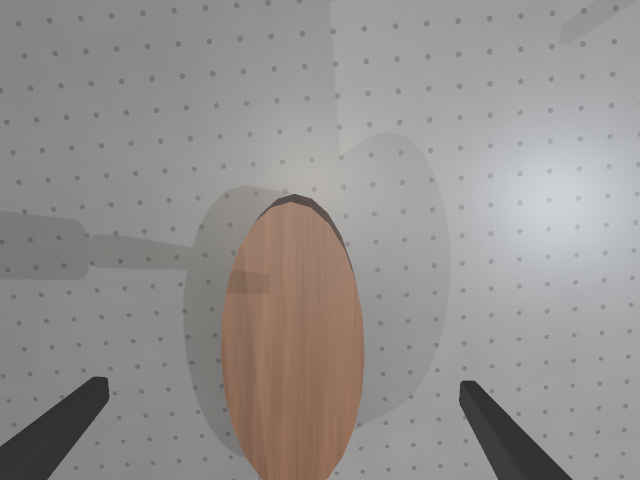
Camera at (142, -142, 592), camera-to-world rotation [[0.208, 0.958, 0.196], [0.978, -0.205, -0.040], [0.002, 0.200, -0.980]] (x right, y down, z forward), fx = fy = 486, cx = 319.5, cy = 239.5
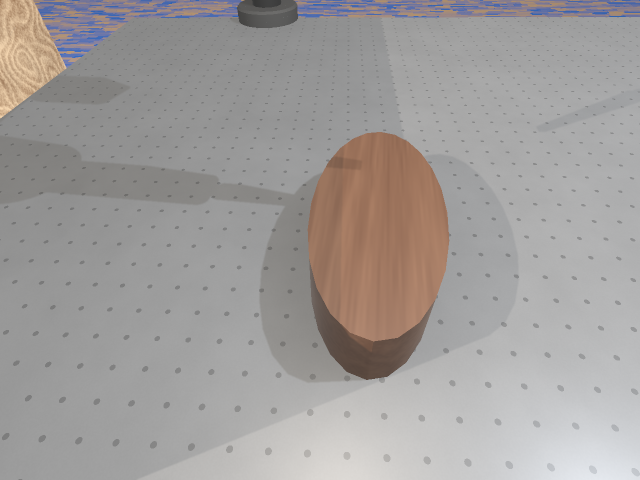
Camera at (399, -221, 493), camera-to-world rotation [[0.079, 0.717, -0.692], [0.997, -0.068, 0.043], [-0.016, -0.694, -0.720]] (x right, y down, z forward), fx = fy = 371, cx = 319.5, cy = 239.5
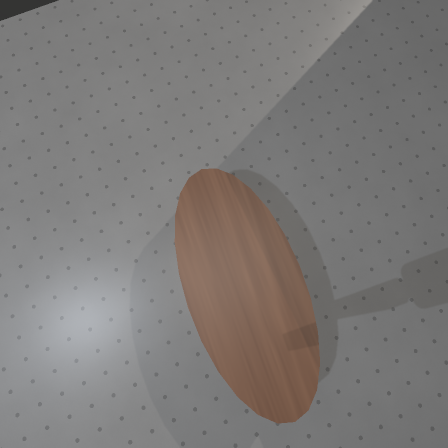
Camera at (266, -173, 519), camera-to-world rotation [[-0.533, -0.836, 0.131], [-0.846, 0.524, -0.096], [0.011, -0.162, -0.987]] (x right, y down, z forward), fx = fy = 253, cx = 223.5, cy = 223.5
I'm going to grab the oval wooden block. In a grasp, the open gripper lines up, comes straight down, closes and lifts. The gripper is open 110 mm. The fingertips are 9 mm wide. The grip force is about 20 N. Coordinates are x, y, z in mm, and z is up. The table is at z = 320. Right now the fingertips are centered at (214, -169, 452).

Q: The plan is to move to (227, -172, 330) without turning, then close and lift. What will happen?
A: It's held firmly, and lifts cleanly.
